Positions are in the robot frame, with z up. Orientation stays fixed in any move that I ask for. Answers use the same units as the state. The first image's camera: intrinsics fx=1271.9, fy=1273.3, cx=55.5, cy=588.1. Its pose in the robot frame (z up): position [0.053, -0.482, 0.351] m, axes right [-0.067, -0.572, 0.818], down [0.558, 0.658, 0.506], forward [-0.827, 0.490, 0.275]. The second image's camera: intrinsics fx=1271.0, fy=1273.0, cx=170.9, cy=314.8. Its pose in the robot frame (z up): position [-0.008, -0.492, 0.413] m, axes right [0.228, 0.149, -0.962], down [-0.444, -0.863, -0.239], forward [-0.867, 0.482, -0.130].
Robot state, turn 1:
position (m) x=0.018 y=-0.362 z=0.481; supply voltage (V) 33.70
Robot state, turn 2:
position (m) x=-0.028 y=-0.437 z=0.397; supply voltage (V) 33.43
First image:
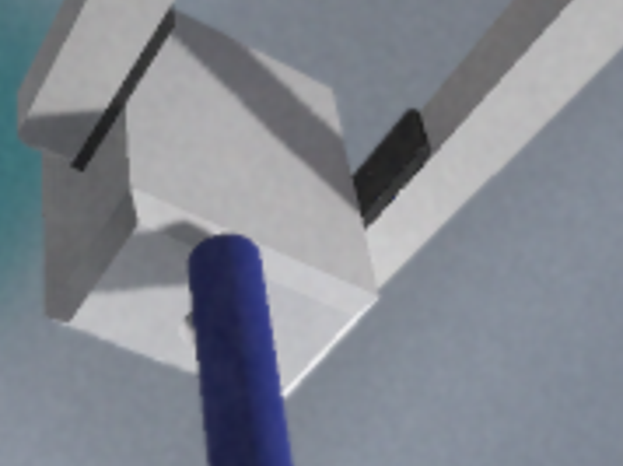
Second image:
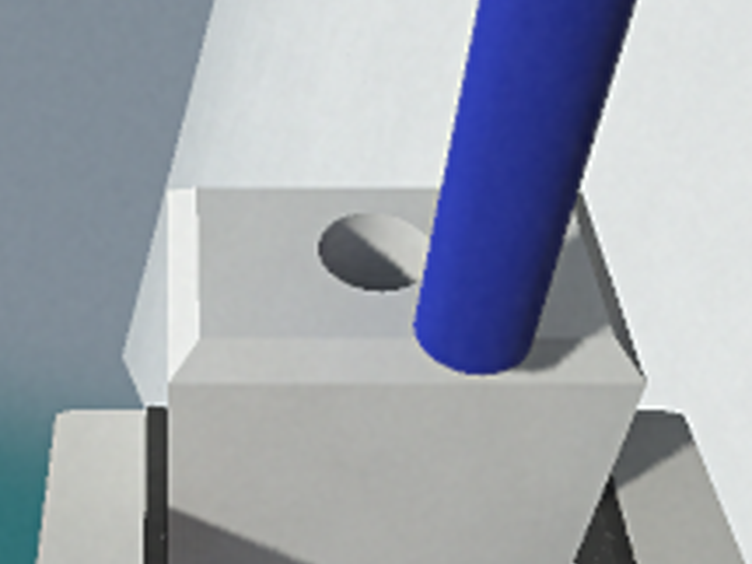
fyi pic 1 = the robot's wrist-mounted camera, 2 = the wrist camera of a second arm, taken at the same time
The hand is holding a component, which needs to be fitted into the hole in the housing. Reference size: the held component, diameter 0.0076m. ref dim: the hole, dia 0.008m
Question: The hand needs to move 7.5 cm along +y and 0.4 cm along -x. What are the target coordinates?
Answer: x=-0.032 y=-0.362 z=0.397

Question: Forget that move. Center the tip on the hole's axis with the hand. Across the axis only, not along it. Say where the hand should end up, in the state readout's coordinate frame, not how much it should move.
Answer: x=-0.032 y=-0.429 z=0.403

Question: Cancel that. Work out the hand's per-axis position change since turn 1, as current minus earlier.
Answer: x=-0.046 y=-0.075 z=-0.084
